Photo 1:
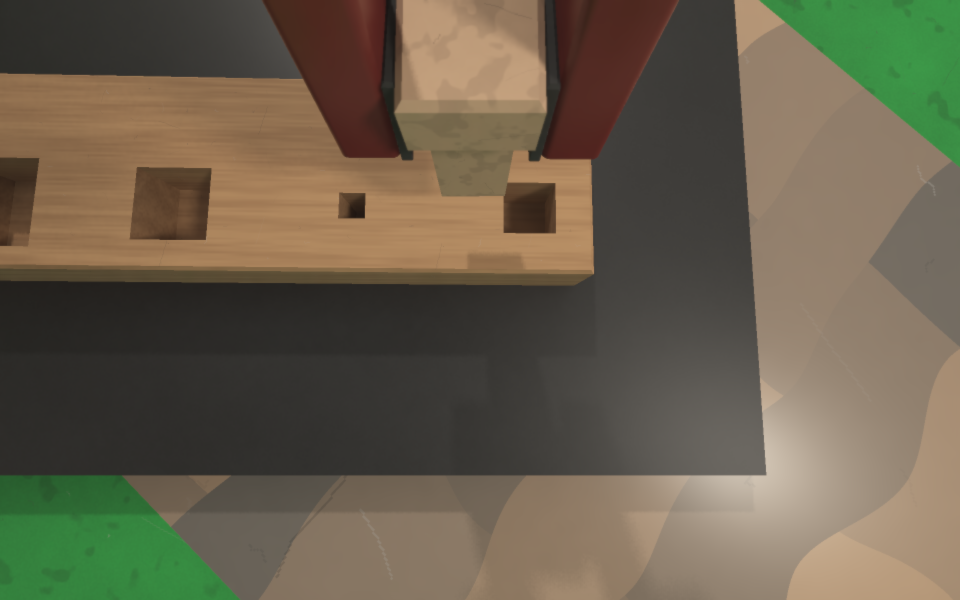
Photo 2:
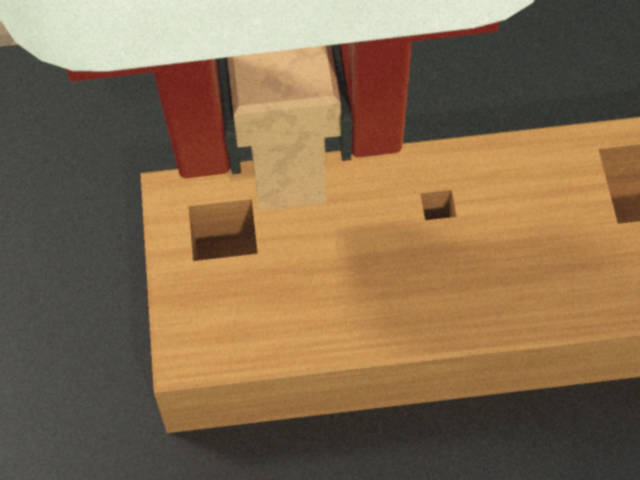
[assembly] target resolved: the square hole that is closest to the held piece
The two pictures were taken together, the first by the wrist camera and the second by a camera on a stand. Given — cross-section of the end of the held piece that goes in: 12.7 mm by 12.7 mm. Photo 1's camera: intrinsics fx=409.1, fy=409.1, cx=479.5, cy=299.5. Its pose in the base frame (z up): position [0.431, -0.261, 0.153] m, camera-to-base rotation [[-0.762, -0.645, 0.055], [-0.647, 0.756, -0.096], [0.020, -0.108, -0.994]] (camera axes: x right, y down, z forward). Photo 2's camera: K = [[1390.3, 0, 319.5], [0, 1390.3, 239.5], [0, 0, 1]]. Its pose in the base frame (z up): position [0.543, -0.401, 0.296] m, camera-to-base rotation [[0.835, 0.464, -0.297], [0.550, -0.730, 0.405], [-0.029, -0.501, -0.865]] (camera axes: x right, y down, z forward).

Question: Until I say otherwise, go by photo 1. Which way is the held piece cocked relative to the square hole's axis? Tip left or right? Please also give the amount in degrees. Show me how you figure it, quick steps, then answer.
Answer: Tip at [473, 165]
30 mm back along its center line: [471, 67]
If it were straight, that would be at [474, 65]
The difference has a component of 2.6 px left
At about 7.71 px/mm, that's 2.6 / 7.71 = 0.3 mm
Its rear end leans asin(0.3 / 30) = 1° that way, so its tip points right
Answer: right, 1 deg
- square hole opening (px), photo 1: [529, 207]
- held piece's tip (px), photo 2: [288, 179]
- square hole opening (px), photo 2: [222, 229]
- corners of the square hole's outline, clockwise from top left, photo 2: [188, 206], [251, 198], [257, 253], [192, 261]
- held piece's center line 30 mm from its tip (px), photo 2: [282, 83]
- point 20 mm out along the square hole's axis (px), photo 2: [213, 176]
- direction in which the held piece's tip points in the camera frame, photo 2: [0.02, 0.51, 0.86]
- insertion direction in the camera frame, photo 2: [0.03, 0.50, 0.86]
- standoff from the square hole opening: 19.1 mm
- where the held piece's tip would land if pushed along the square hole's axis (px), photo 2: [293, 230]
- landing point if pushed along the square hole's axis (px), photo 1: [472, 199]

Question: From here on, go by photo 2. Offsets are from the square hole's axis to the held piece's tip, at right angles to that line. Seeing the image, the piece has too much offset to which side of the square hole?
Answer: The right

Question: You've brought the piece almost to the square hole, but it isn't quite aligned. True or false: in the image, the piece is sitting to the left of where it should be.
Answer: False
